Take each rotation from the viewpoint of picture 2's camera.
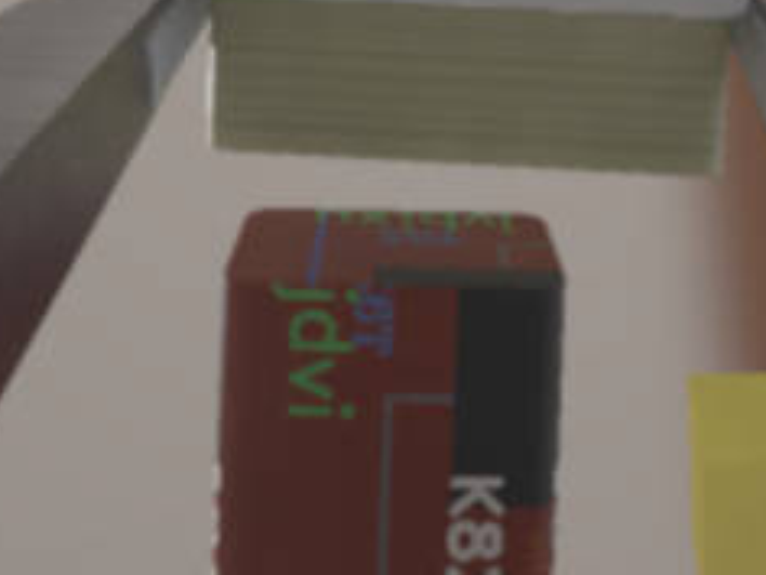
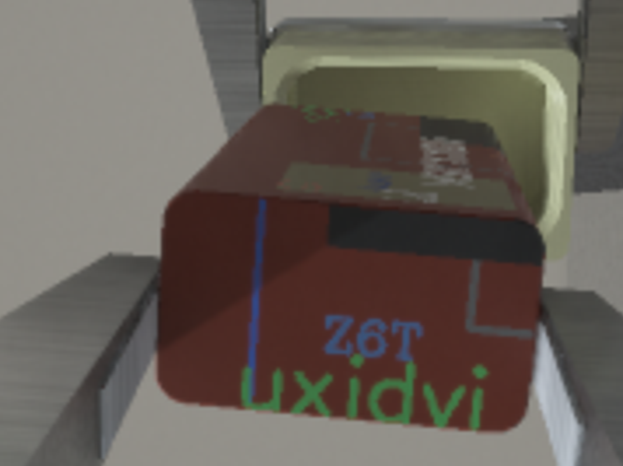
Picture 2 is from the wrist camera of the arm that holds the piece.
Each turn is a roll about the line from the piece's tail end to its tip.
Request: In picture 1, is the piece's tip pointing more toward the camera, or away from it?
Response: Toward
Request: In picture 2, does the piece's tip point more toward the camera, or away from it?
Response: Away
